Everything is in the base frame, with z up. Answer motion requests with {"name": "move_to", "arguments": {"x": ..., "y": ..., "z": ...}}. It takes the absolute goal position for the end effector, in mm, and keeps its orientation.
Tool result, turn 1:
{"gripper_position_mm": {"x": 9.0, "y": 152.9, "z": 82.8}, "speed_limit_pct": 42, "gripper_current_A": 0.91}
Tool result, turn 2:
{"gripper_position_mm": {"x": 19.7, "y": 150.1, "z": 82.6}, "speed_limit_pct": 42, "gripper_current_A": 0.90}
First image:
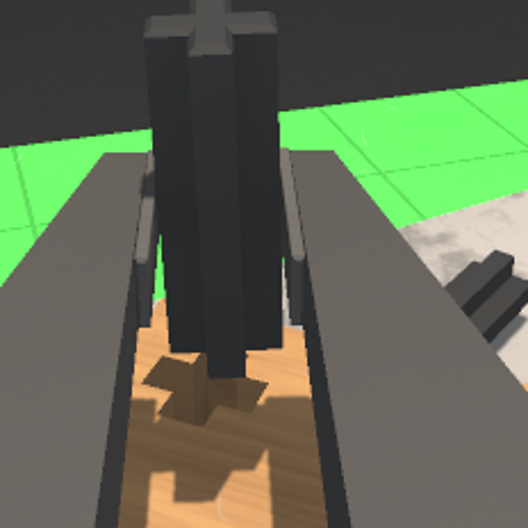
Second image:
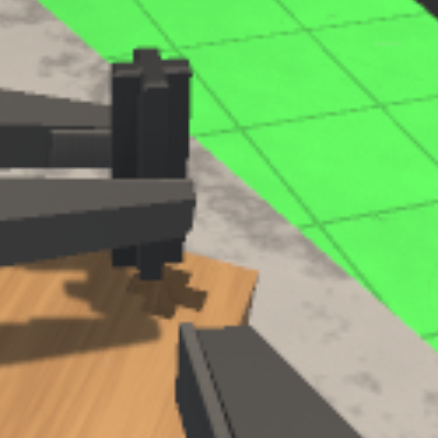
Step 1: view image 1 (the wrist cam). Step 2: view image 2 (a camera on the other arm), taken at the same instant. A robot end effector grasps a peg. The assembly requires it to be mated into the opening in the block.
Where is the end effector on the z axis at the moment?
82.6 mm
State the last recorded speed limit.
42%
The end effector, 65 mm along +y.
{"name": "move_to", "arguments": {"x": 19.7, "y": 215.1, "z": 82.6}}
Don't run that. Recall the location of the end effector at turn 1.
{"x": 9.0, "y": 152.9, "z": 82.8}
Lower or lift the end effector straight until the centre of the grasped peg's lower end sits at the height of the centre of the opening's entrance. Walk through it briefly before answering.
Now at {"x": 19.7, "y": 150.1, "z": 82.6}
Move by {"x": 0.0, "y": 0.0, "z": -11.9}
x: 19.7 + 0.0 = 19.7
y: 150.1 + 0.0 = 150.1
z: 82.6 - 11.9 = 70.7
So: {"name": "move_to", "arguments": {"x": 19.7, "y": 150.1, "z": 70.7}}
